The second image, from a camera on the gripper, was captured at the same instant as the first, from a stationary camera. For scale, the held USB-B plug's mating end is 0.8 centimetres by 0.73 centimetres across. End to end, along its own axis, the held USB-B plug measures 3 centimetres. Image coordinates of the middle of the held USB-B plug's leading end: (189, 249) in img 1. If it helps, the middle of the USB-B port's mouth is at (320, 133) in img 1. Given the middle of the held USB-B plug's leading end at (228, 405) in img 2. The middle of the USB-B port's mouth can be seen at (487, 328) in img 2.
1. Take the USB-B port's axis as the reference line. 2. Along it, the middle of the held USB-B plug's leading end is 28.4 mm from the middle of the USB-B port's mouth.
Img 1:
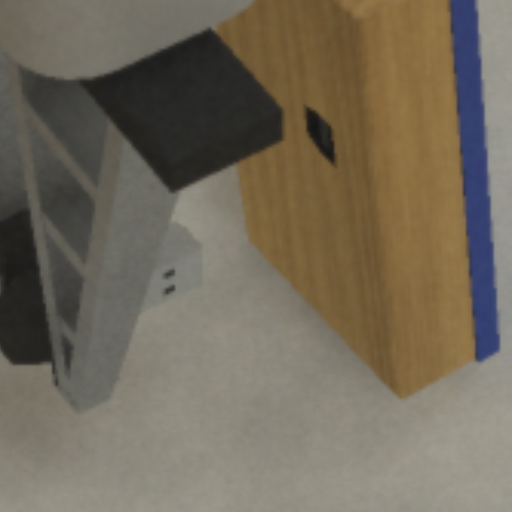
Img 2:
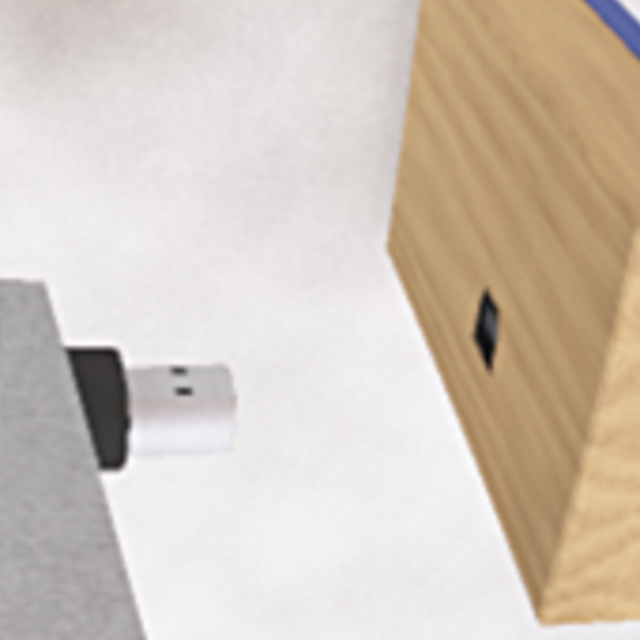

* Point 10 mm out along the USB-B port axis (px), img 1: (263, 163)
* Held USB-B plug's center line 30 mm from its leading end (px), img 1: (4, 334)
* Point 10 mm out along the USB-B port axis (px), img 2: (400, 328)
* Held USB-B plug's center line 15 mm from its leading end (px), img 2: (93, 409)
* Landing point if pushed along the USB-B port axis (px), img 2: (474, 404)
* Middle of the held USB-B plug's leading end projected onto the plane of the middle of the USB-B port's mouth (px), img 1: (354, 163)
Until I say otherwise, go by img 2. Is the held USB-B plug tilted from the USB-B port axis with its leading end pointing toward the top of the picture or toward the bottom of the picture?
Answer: Up
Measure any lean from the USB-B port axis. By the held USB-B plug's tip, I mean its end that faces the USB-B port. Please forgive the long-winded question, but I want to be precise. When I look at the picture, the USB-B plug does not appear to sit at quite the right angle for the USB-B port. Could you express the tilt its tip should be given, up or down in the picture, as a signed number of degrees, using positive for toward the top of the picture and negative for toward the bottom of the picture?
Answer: -3°
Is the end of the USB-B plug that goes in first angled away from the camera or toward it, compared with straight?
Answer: away
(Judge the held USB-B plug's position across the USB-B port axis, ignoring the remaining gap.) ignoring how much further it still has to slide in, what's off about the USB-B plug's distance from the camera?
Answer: it's too far
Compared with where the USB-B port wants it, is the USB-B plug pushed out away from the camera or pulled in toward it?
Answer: Pushed out
